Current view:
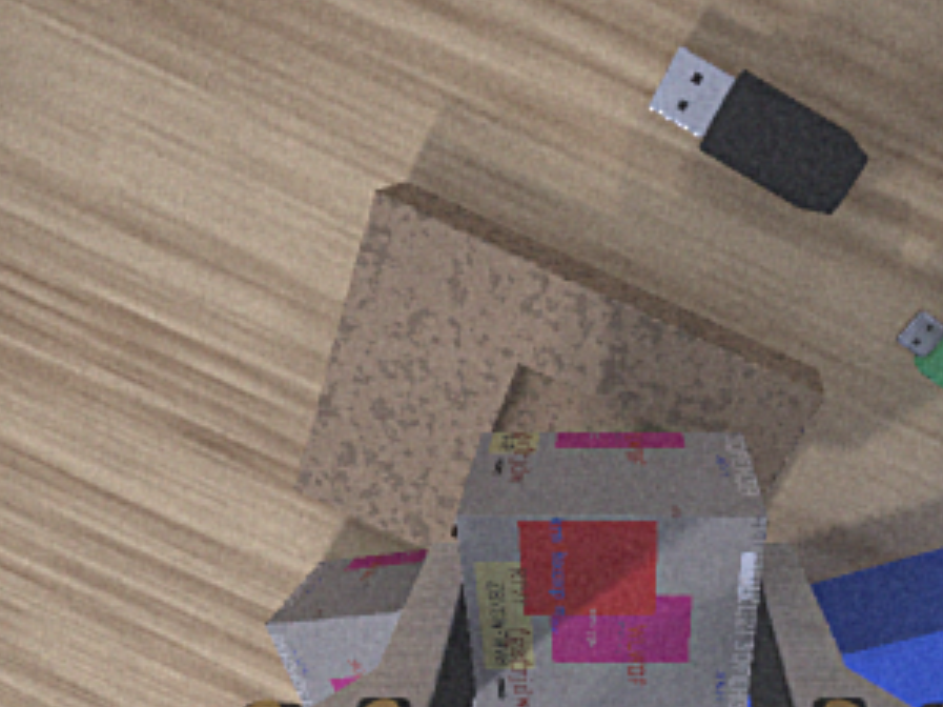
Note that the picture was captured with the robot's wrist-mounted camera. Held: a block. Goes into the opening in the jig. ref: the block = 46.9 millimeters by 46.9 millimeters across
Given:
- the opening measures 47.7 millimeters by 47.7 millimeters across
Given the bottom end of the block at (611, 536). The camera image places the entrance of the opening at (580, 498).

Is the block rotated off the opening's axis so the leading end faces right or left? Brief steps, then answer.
Leading end at (611, 536)
20 mm back along its center line: (611, 609)
If it were straight, that would be at (593, 601)
The difference has a component of 19.9 px right
At about 5.88 px/mm, that's 19.9 / 5.88 = 3.4 mm
Its tail end leans asin(3.4 / 20) = 10° that way, so its leading end points left
Answer: left
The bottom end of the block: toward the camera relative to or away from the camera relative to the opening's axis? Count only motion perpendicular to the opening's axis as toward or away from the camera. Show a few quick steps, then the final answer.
Leading end at (611, 536), opening at (580, 498)
Gap along the axis ≈ 18.0 mm
Pushed straight in, it lands at (624, 490)
Its miss has a component of 22.1 px toward the camera
Scale that way ≈ 3.93 px/mm
Offset = 22.1 / 3.93 = 5.6 mm
Answer: toward
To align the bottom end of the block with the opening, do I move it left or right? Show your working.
Leading end at (611, 536), opening at (580, 498)
Gap along the axis ≈ 18.0 mm
Pushed straight in, it lands at (624, 490)
Its miss has a component of 39.0 px right
Scale that way ≈ 4.58 px/mm
Offset = 39.0 / 4.58 = 8.5 mm
Answer: left
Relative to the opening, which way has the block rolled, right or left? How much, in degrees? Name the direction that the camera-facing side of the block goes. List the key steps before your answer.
Across its leading end, its midline runs from (491, 536) to (732, 536)
Matched to the opening, that would run from (497, 498) to (720, 572)
So it's rolled about 23° left
Answer: left, 23°
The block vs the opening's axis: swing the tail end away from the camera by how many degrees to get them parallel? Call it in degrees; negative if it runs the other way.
-1
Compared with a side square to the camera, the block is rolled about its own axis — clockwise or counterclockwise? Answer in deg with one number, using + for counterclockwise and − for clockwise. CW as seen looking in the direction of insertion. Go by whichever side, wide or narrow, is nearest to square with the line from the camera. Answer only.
0
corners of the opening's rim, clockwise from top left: (518, 362), (727, 457), (636, 619), (450, 535)
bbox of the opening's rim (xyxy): [450, 362, 727, 619]
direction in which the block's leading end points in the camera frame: [0.00, -0.44, 0.90]
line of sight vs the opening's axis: 33°
